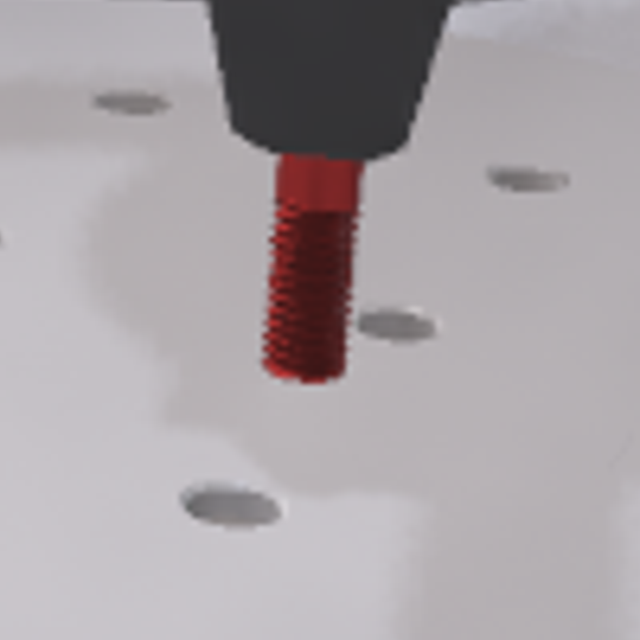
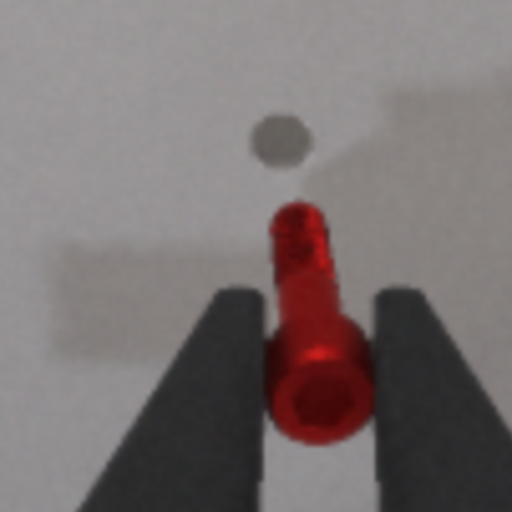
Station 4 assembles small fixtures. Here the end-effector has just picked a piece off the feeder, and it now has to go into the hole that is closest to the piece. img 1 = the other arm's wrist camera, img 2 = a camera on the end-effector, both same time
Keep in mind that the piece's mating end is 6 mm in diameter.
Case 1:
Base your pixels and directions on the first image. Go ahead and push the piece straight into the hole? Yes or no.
No. Swing the piece's tail end 6° toward the viewer, pivoting on its tip. Move the piece 4.2 mm to the left and 1.6 mm toward the viewer. Then guide it straight in.
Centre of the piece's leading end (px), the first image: (303, 370)
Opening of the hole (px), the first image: (233, 503)
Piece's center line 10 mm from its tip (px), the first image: (315, 228)
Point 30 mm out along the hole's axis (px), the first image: (258, 87)
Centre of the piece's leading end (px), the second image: (297, 225)
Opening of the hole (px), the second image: (282, 145)
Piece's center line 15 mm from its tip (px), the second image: (311, 316)
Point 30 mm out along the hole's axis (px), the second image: (270, 314)
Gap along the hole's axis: 9.6 mm
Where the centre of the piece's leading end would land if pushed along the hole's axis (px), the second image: (299, 178)
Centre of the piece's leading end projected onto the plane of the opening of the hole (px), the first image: (294, 497)
